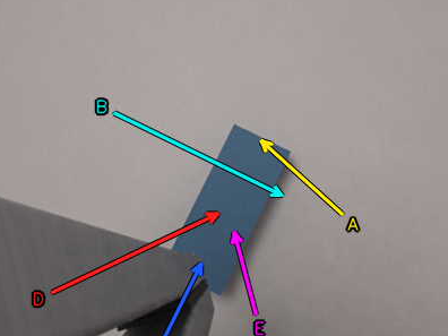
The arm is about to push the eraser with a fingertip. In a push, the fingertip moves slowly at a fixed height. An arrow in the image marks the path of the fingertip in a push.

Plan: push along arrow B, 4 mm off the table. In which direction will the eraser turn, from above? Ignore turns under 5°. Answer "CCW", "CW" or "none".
CW
